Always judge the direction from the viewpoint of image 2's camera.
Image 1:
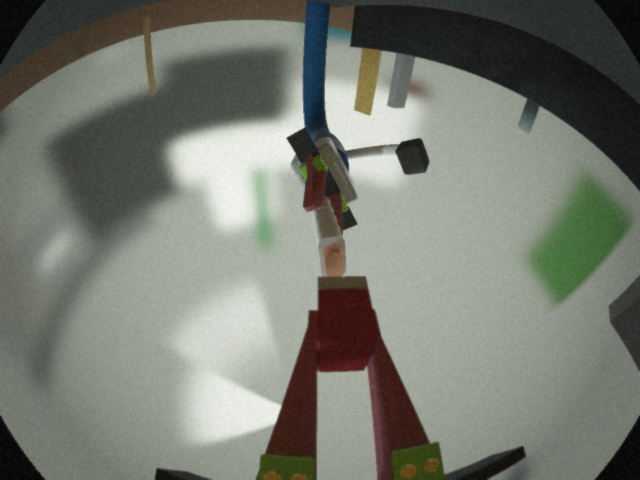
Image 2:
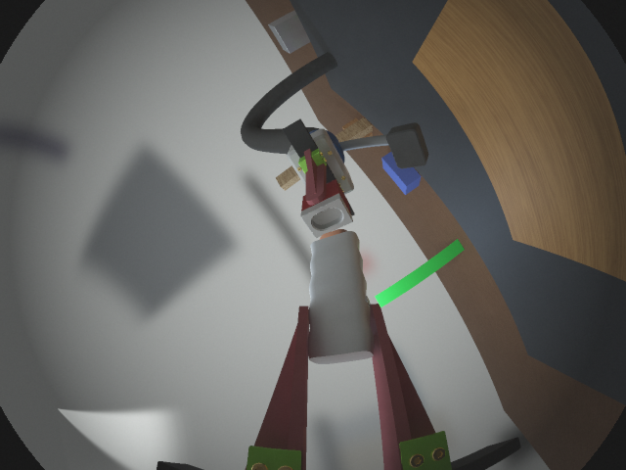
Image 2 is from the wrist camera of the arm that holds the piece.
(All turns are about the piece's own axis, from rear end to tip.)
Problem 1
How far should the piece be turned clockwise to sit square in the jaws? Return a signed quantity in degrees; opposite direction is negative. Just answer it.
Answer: 22.9
